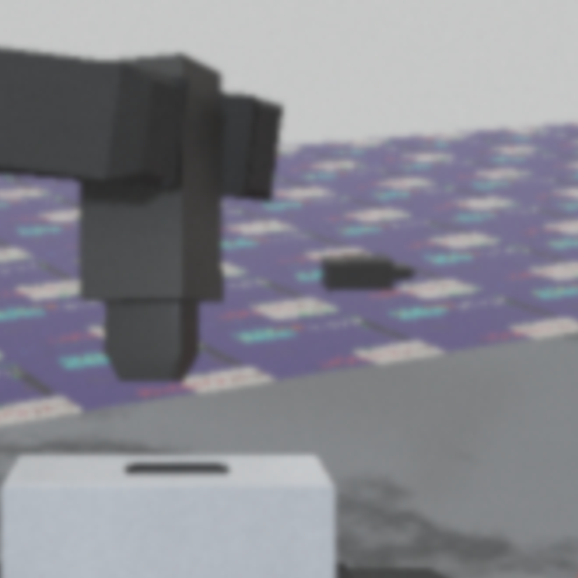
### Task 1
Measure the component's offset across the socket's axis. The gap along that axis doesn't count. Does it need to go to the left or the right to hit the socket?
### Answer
right

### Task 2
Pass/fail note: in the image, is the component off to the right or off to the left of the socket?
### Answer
Off to the left

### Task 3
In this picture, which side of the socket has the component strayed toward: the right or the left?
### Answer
It has strayed toward the left.

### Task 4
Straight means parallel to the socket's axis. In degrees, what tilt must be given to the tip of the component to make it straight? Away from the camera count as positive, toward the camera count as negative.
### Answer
+7°

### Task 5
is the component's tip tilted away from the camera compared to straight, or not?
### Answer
no
